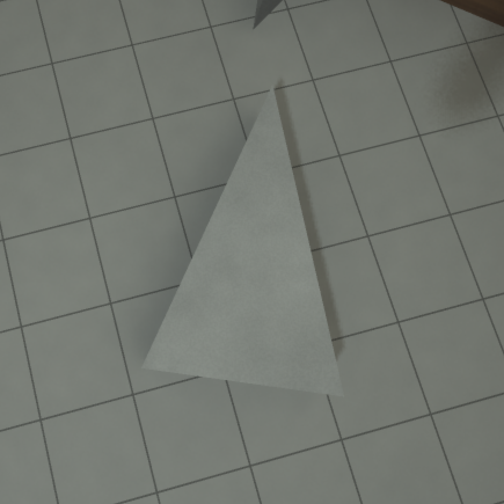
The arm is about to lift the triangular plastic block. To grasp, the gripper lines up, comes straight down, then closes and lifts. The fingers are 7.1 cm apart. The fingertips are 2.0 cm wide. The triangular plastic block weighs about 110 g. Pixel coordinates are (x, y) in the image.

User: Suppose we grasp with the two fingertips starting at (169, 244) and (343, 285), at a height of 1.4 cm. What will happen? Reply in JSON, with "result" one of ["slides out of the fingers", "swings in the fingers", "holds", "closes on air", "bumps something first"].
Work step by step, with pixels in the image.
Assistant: Way in: clear.
The fingers overlap it by 1.3 cm from their tips.
Width at the pads: 5.0 cm
Once gripped, the pads press on it about 15° from head-on.
Weight: about 110 g
Center of mass: (246, 279), 0.6 cm horizontally from the middle of where it's gripped
The pads can hold that.
Answer: {"result": "holds"}
